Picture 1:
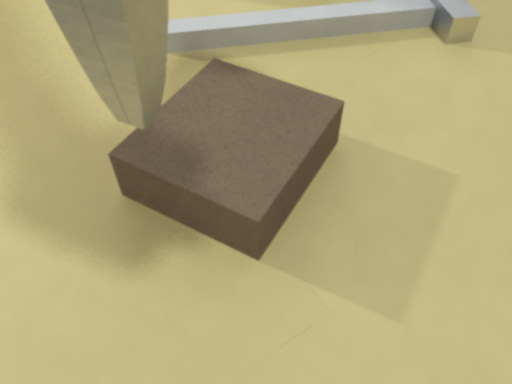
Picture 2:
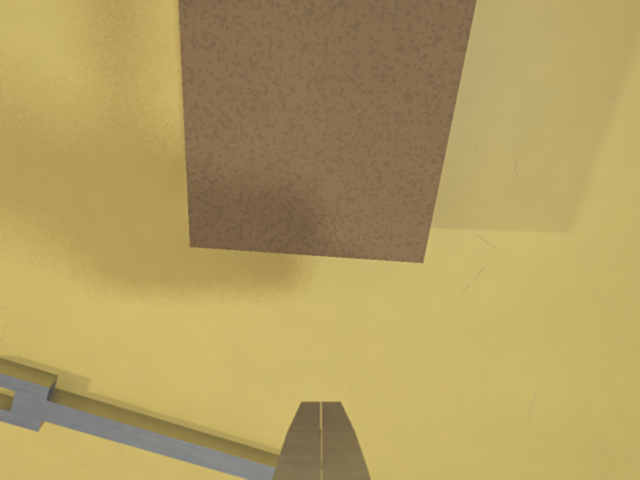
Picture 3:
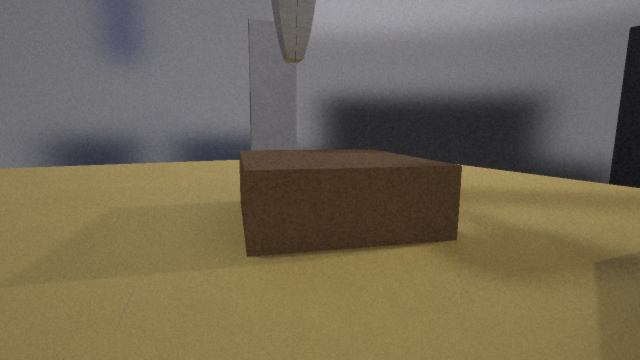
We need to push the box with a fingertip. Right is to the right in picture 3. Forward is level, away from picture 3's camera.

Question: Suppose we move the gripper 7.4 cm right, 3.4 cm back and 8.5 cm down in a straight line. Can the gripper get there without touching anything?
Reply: No.
